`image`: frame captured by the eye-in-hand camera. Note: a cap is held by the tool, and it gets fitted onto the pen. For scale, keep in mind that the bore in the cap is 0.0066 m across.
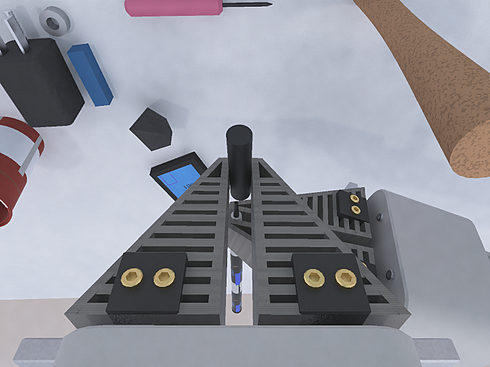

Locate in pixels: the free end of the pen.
(236, 202)
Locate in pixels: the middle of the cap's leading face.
(240, 191)
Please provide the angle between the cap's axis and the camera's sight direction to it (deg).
29
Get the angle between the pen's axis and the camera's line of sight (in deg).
38
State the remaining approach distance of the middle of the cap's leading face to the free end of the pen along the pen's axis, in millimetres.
7 mm
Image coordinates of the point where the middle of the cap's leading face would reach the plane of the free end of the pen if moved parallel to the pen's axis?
(240, 201)
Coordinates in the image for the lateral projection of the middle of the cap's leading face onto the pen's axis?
(236, 193)
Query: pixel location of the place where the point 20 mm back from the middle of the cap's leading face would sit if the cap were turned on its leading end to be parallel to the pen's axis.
(240, 160)
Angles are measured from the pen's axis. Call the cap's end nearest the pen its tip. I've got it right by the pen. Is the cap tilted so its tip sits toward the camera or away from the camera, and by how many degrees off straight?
Tip away from the camera, 11°
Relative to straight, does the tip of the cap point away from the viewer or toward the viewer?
away
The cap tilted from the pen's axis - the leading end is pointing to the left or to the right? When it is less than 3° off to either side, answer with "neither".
neither
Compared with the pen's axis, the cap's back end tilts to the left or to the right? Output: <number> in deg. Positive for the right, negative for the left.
-1
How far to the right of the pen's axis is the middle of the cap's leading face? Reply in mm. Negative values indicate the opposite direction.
+2
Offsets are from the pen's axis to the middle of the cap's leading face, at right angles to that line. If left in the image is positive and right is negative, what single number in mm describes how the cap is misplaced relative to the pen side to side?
-2 mm
